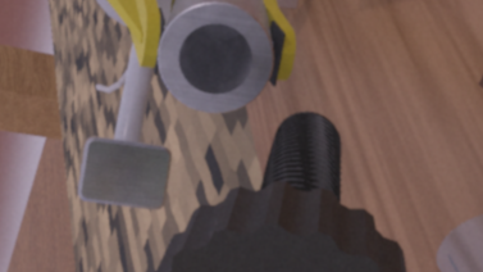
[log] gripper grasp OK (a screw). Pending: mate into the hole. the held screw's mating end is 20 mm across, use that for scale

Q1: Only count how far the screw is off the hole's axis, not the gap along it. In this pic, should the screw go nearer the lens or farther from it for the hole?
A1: Nearer

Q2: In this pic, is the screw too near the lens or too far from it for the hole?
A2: Too far

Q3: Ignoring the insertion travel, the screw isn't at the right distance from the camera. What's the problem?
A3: It's too far from the camera.

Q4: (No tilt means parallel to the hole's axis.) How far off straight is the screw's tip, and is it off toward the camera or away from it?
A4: 3.1°, away from the camera

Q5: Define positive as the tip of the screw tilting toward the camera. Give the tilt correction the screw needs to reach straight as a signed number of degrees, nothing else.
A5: 3.1

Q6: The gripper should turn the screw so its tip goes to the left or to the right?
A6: So the tip goes to the left.

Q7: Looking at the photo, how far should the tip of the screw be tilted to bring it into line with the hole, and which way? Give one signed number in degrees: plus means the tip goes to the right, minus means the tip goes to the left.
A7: -7.8°

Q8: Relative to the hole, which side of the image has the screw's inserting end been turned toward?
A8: Right

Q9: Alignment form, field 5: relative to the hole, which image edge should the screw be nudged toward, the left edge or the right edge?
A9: Left edge

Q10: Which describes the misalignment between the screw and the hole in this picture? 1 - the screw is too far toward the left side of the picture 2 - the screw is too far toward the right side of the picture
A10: 2

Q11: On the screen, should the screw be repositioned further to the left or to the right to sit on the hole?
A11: It should be repositioned further to the left.
